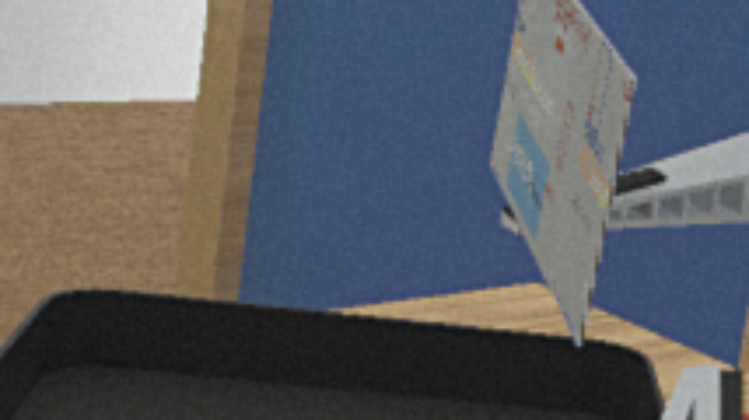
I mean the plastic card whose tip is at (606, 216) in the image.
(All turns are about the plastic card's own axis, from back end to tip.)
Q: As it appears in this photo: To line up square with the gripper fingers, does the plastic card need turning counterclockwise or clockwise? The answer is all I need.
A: counterclockwise
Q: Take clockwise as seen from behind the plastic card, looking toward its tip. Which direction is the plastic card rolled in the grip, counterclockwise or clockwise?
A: counterclockwise
